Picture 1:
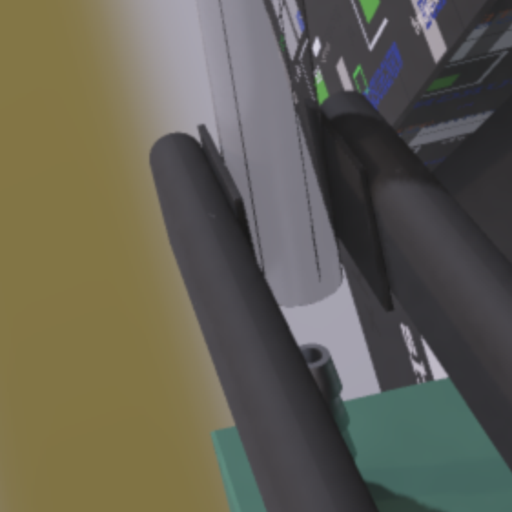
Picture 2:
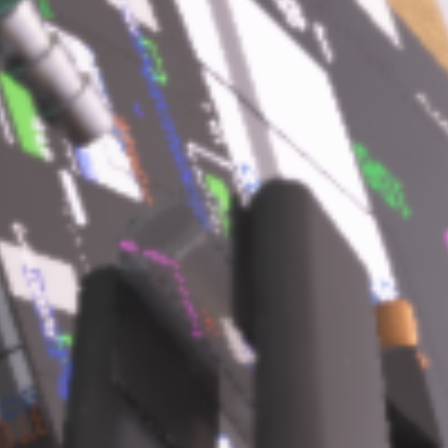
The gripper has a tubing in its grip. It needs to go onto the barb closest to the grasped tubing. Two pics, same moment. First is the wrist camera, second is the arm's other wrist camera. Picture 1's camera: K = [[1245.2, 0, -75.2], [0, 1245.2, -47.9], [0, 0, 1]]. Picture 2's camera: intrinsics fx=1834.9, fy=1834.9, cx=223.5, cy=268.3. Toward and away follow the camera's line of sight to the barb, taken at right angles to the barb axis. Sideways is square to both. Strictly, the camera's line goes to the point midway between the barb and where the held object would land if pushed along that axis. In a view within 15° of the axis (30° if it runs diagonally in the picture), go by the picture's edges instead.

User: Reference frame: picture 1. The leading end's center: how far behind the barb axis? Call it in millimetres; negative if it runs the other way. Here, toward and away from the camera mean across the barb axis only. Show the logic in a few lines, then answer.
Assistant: Picture 1: leading end at (292, 279), barb at (310, 355)
Picture 2: leading end at (165, 227), barb at (93, 131)
Let g be the gap along the axis, d the offset away from picture 1's camera, and s the offset to the right in picture 1
s ≈ -0.1 mm
In picture 1 it looks 8.4 mm out along the axis: 0.8 g + 0.6 d = 8.4
In picture 2 it looks 11.0 mm out along the axis: 0.91 g - 0.39 d - 0.1 s = 11.0
Solving: g = 11.5 mm, d = -1.3 mm
Answer: -1.3

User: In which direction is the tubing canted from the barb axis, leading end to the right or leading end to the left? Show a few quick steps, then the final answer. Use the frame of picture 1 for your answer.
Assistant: Leading end at (292, 279)
30 mm back along its center line: (255, 40)
If it were straight, that would be at (240, 43)
The difference has a component of 15.6 px to the right
At about 9.49 px/mm, that's 15.6 / 9.49 = 1.6 mm
Its tail end leans asin(1.6 / 30) = 3° that way, so its leading end points to the left
Answer: Left
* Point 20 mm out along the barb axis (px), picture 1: (277, 209)
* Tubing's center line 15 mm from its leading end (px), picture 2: (243, 340)
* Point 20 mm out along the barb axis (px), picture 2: (212, 284)
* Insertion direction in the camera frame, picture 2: [-0.53, -0.69, -0.50]
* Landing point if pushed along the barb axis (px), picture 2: (94, 137)
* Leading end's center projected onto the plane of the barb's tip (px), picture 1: (310, 362)
